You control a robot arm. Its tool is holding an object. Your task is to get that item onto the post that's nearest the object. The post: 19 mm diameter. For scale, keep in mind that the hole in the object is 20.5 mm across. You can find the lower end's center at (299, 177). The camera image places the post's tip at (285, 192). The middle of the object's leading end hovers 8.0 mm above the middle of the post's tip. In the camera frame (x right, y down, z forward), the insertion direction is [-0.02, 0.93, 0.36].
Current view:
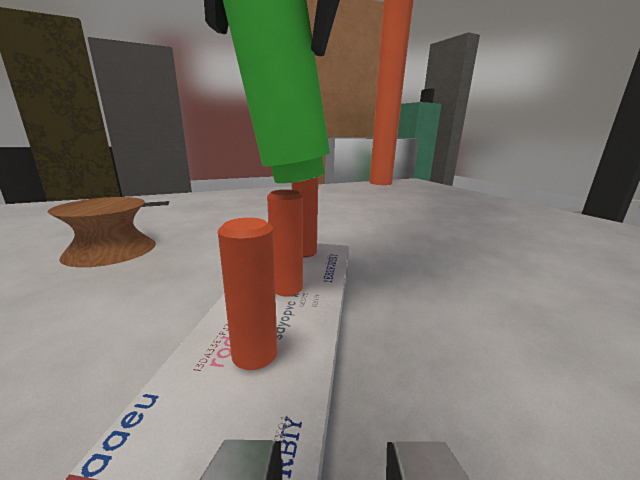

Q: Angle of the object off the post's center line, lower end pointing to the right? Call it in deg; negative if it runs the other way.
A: 11

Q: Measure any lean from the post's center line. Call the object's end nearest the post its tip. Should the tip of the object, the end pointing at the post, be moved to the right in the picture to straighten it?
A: No

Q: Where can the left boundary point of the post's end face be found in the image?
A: (270, 192)

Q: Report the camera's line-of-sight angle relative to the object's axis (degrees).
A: 81

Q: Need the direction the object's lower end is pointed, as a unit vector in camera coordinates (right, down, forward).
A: [0.17, 0.92, 0.36]

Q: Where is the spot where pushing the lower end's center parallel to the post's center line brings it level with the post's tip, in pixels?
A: (299, 192)
